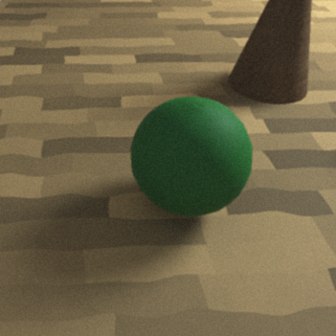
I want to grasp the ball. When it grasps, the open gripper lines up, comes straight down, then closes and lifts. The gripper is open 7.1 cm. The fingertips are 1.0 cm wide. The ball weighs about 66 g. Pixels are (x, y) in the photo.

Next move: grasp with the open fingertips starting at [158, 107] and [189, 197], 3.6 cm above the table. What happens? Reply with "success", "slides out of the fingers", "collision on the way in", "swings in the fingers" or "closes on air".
success
